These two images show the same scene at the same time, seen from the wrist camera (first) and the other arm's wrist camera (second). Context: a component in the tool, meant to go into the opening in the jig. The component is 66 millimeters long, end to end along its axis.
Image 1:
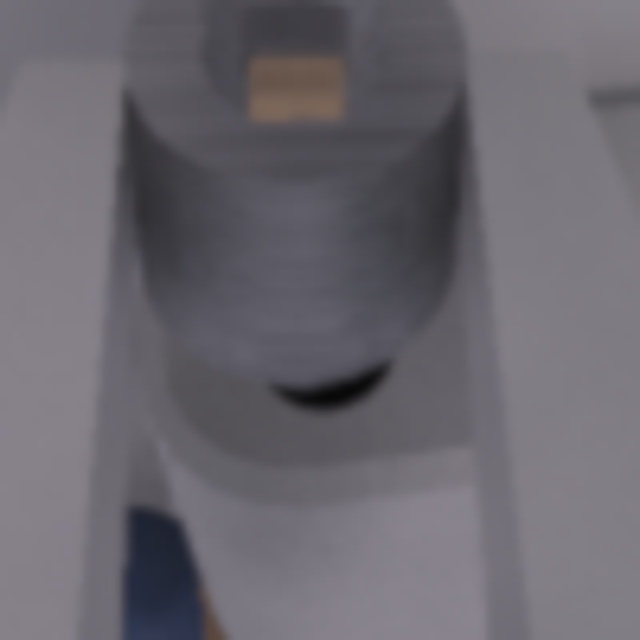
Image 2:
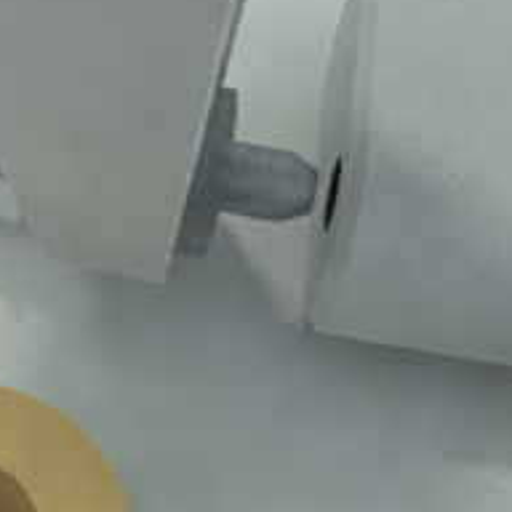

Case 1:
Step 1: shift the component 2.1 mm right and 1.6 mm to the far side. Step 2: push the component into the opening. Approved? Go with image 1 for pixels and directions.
Not yet. Swing the component's back end 8° left and 6° to the near side, pivoting on its tip. Then make that move, and guide it straight in.
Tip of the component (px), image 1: (299,357)
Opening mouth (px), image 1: (327,348)
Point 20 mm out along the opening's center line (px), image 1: (293,197)
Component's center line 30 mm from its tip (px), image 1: (295,68)
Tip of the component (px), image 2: (314,192)
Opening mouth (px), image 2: (332,194)
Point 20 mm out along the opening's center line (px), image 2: (177,167)
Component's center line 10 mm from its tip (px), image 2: (236,178)
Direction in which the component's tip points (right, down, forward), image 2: [0.96, 0.22, -0.16]
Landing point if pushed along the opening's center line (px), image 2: (334,196)
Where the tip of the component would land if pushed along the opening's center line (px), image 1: (304,375)
